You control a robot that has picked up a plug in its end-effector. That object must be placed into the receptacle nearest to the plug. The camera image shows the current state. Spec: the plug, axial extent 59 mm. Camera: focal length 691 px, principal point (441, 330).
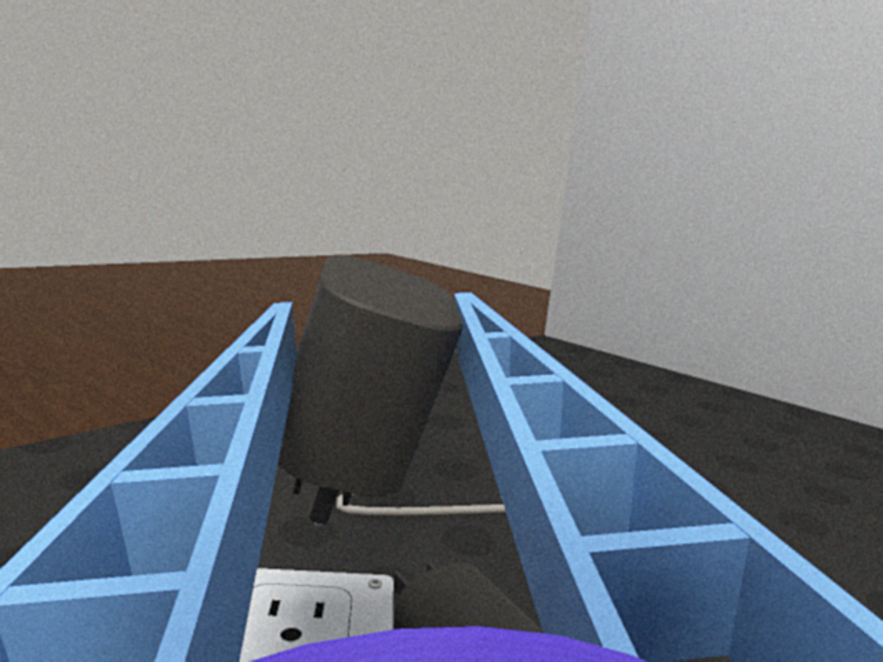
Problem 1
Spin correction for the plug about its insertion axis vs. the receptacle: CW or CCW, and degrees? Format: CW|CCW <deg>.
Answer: CW 4
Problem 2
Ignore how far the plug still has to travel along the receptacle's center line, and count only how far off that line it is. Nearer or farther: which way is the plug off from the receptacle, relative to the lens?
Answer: Nearer
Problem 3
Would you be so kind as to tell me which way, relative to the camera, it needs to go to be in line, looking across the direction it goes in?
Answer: Away from the camera
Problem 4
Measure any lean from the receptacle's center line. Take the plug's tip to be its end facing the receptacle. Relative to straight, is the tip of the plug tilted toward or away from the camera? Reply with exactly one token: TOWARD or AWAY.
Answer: AWAY
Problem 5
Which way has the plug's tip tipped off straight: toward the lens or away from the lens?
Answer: Away from the lens, by 7°.
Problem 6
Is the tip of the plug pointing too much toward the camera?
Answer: No
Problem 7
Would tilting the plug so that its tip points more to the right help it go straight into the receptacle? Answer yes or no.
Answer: yes
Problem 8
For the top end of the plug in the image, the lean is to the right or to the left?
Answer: right
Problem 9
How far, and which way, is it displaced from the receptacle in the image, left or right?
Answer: 4.7 mm right
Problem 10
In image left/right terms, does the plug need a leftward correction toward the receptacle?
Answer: Yes
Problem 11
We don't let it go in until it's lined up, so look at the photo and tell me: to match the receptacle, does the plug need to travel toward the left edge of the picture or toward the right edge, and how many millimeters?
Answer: Toward the left edge, 4.7 mm
